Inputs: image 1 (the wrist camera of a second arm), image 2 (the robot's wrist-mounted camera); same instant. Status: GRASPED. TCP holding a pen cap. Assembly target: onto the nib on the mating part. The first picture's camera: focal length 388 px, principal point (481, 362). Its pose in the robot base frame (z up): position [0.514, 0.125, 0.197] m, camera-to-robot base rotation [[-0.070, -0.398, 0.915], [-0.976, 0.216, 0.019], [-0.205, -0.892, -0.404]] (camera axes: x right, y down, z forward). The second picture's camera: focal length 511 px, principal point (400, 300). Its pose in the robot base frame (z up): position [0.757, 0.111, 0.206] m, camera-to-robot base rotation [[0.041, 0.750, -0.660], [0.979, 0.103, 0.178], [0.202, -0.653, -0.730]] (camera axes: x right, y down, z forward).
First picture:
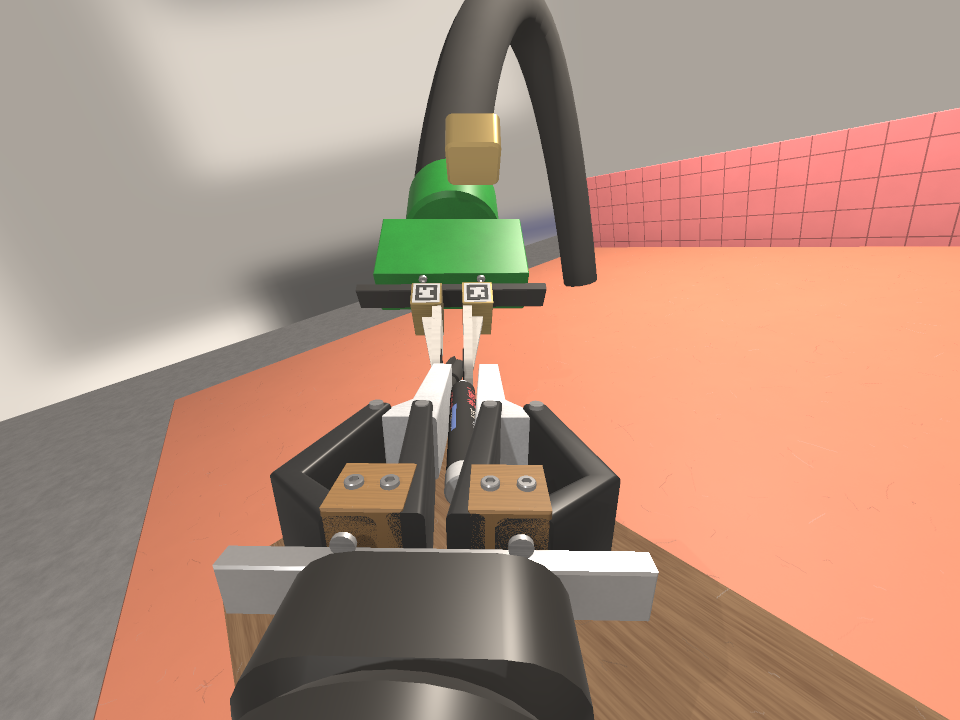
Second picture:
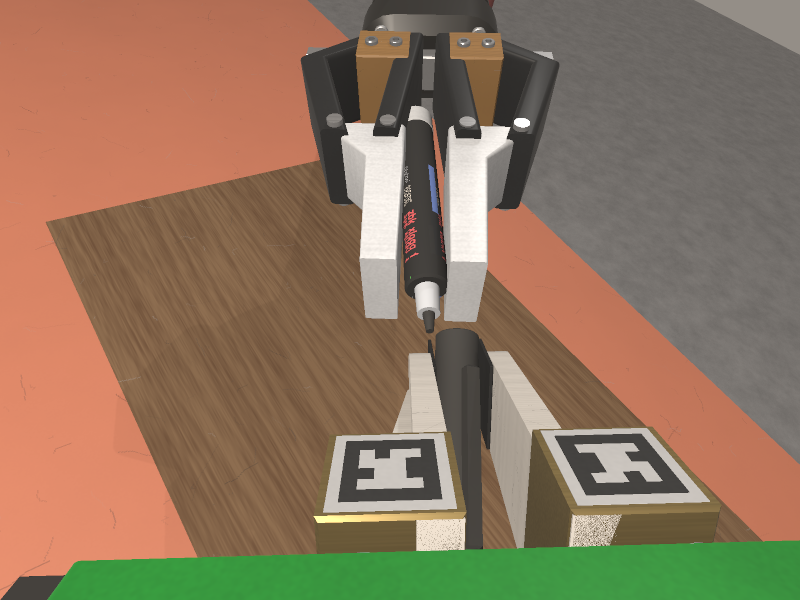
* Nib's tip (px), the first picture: (462, 381)
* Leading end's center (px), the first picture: (449, 382)
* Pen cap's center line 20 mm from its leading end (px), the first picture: (453, 374)
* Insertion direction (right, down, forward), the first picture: [0.05, 0.32, -0.94]
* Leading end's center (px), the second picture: (457, 336)
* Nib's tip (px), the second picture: (429, 331)
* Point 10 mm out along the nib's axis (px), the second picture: (432, 368)
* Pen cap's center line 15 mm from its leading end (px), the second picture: (457, 398)
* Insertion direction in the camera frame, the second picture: [-0.02, -0.80, 0.60]
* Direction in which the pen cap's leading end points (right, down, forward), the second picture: [0.05, -0.90, 0.44]
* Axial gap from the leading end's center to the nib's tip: 1.1 mm
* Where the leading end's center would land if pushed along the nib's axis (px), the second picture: (456, 332)
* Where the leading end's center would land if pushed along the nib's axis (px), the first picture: (449, 383)
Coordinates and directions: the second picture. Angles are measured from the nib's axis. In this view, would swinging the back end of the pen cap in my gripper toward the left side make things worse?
Yes
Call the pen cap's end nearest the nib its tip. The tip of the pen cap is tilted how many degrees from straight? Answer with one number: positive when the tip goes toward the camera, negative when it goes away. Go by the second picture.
+10°
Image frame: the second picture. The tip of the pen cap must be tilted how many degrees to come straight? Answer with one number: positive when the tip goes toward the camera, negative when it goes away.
-10°
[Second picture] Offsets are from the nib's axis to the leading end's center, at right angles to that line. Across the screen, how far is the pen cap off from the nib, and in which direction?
6.2 mm to the right
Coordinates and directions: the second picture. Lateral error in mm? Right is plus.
6.2 mm
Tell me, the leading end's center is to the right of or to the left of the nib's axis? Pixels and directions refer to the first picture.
Left
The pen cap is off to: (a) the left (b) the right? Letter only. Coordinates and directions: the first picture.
a
